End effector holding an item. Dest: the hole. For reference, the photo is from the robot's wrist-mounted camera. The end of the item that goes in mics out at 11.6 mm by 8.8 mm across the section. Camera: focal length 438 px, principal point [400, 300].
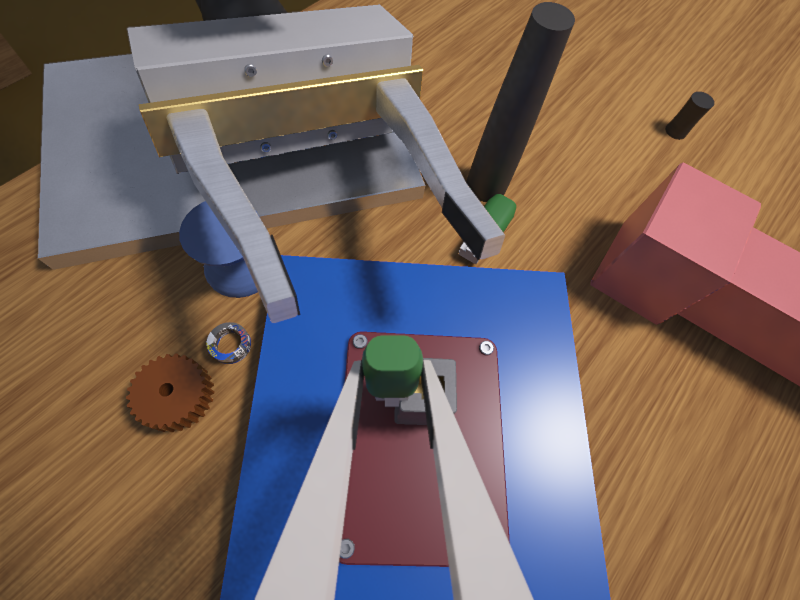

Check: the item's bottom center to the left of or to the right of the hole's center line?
left
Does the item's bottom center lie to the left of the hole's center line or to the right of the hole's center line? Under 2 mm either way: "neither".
left
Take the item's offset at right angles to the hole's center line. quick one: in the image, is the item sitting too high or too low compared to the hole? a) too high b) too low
b
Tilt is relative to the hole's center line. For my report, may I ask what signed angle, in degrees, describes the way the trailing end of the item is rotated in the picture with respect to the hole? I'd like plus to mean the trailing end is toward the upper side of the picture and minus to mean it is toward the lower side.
+2°
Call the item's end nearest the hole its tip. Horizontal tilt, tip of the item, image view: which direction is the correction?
Left
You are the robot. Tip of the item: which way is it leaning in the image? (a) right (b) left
a
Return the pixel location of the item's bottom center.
[391, 391]
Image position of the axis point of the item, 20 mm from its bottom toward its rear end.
[392, 376]
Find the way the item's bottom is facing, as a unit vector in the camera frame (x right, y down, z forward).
[-0.02, 0.43, 0.90]
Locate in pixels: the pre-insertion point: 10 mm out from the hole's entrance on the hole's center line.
[432, 377]
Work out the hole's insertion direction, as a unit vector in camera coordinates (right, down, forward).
[-0.08, 0.41, 0.91]
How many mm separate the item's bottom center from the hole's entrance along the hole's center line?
1 mm
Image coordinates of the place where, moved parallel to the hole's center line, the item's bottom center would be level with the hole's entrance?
[391, 391]
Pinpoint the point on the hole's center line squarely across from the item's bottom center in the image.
[429, 383]
